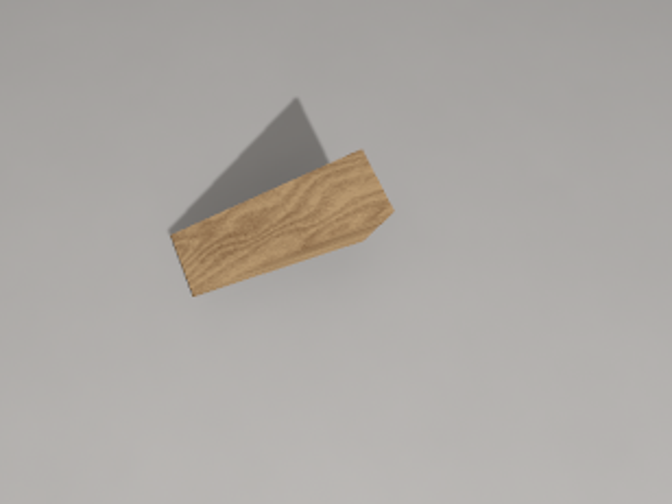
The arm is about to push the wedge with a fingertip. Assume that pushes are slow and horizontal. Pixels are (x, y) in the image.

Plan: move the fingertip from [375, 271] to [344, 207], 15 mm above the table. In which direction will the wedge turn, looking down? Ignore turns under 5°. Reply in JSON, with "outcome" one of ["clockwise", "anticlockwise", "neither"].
{"outcome": "anticlockwise"}
